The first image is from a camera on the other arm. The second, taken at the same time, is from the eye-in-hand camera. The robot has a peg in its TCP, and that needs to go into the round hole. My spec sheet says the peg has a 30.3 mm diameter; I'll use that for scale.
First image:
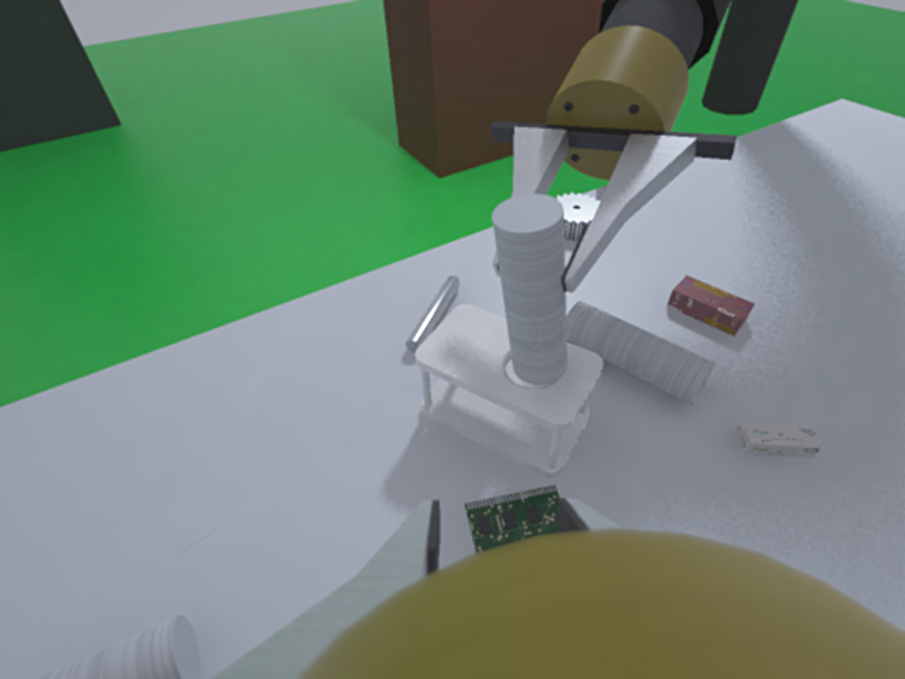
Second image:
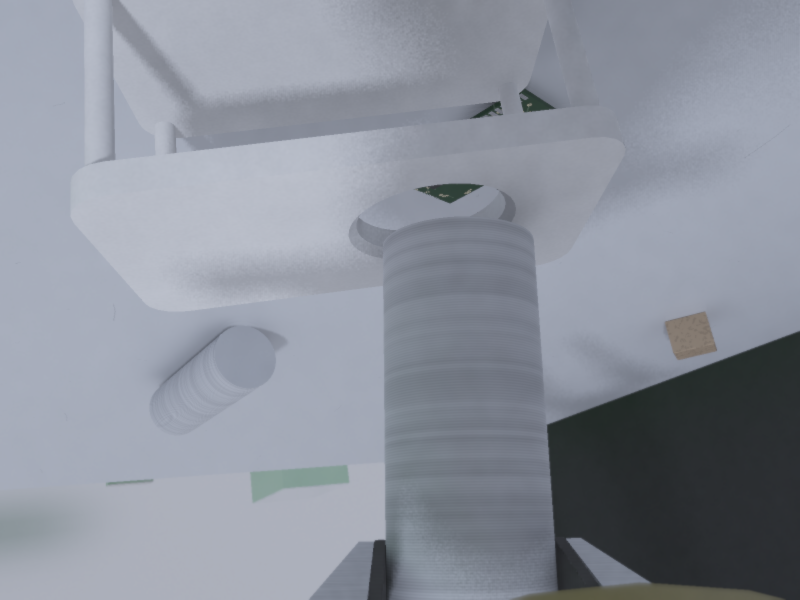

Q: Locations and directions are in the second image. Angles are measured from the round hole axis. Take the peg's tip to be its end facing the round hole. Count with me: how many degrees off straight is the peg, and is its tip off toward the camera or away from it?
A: 2 degrees, toward the camera.
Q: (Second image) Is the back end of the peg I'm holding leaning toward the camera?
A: No.
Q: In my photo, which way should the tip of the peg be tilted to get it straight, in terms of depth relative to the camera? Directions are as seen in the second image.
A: Away from the camera
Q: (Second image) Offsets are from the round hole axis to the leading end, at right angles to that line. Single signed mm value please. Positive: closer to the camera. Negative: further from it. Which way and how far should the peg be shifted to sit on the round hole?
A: 1.4
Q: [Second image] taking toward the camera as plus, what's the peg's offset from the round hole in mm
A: -1.4 mm
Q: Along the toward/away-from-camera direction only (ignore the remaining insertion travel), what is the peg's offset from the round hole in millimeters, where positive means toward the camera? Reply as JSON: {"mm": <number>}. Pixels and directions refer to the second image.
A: {"mm": -1.4}
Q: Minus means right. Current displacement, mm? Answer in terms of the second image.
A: -4.3 mm
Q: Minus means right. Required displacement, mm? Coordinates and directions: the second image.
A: 4.3 mm
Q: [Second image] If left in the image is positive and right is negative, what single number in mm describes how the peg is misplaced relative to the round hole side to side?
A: -4.3 mm
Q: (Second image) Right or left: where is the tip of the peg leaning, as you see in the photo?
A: right
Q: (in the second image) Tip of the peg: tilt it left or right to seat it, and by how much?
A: Left by 8°
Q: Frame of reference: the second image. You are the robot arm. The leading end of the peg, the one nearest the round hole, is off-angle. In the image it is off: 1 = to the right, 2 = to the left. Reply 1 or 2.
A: 1
